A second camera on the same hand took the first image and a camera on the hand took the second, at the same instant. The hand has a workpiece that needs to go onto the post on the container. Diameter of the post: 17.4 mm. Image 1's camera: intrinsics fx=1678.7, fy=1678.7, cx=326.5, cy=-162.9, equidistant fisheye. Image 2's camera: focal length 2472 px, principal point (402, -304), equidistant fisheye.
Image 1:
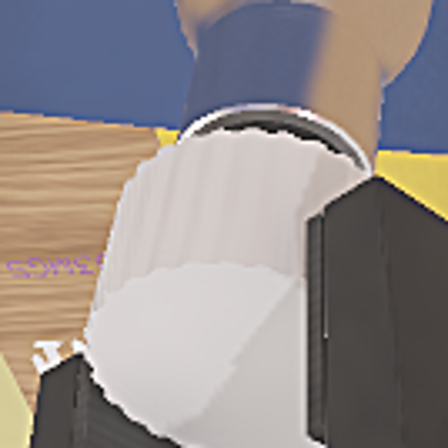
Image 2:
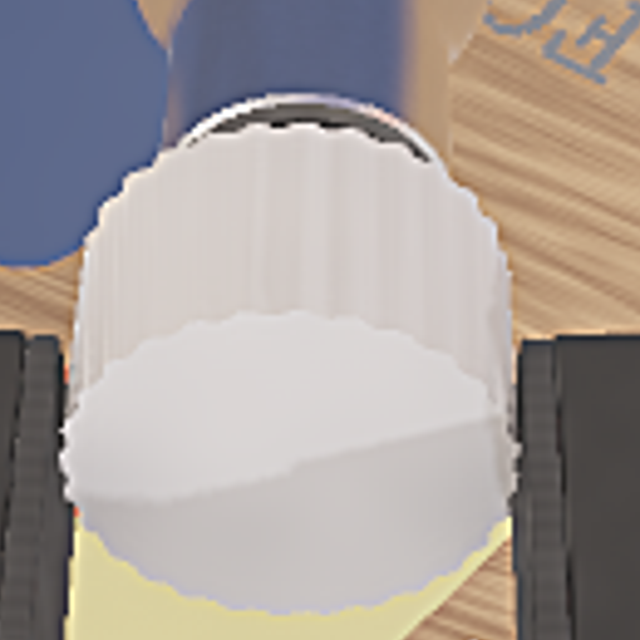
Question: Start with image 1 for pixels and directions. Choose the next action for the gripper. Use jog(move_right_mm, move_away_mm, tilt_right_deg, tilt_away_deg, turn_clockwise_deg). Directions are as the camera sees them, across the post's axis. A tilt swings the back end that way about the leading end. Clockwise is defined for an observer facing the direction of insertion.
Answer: jog(0.2, -0.4, 0, 0, 0)
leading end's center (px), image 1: (260, 235)
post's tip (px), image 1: (271, 182)
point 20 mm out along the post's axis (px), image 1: (241, 361)
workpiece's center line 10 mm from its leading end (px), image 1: (245, 325)
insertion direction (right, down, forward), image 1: [0.09, -0.53, 0.84]
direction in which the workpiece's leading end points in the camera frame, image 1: [0.09, -0.53, 0.84]
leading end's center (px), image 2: (295, 284)
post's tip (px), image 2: (305, 212)
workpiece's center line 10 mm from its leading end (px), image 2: (291, 412)
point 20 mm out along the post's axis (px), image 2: (297, 467)
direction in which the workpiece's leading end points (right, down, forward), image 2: [-0.01, -0.50, 0.87]
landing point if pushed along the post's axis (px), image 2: (297, 214)
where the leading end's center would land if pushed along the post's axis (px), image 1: (268, 185)
